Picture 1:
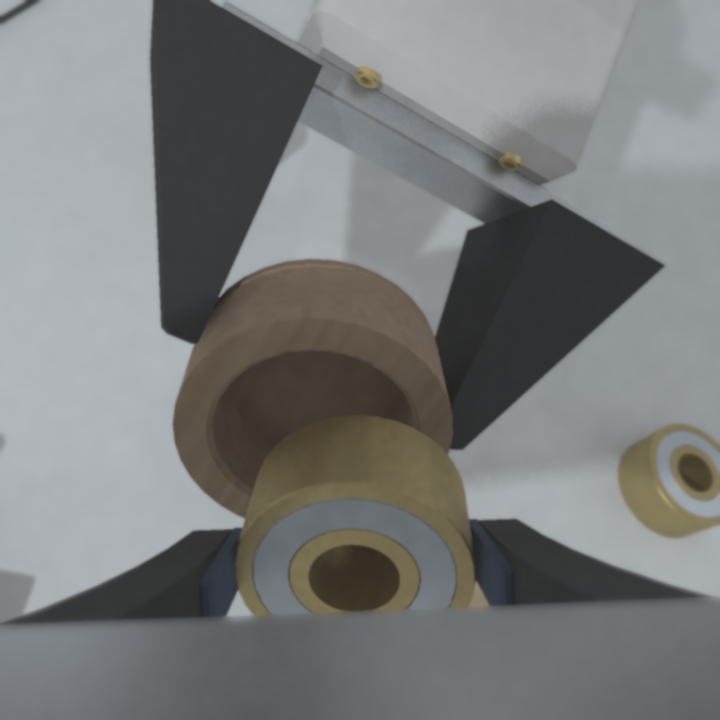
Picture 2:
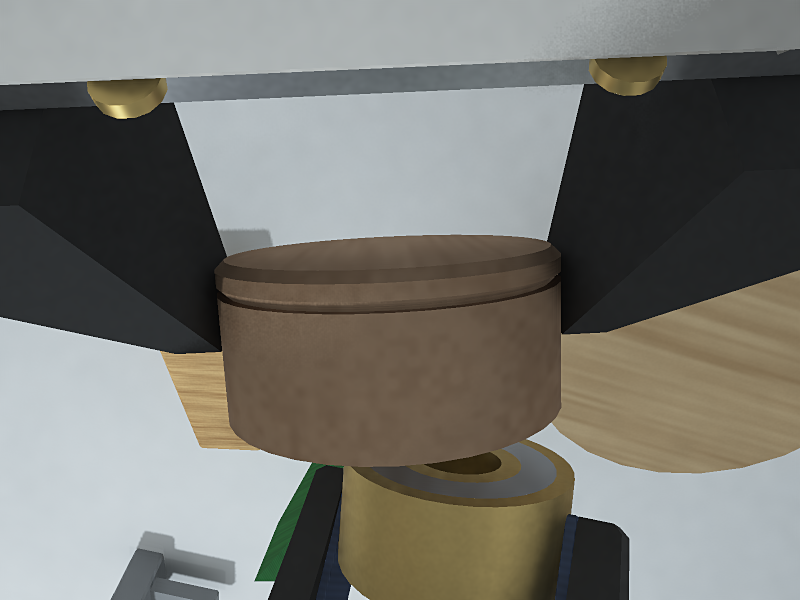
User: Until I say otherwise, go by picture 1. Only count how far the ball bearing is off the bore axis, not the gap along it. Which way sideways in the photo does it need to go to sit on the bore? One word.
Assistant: left

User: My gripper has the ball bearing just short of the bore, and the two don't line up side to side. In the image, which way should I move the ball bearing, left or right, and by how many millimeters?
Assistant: Left, 8.3 mm

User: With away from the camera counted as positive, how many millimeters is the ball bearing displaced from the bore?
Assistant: 5.7 mm

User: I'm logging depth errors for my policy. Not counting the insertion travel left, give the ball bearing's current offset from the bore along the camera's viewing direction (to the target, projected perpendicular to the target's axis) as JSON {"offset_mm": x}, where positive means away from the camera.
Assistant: {"offset_mm": 5.7}

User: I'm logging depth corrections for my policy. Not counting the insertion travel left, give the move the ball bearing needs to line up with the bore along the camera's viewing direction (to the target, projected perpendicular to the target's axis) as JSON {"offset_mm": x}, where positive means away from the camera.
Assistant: {"offset_mm": -5.7}

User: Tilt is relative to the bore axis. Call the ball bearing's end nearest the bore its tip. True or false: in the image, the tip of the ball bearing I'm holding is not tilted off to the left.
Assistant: True

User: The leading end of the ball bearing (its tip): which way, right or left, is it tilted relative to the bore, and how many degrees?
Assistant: Right, 4°

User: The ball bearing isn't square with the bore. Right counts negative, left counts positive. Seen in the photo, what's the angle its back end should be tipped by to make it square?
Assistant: -4°

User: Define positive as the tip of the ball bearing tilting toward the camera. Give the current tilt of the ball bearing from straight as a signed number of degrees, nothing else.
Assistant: -7
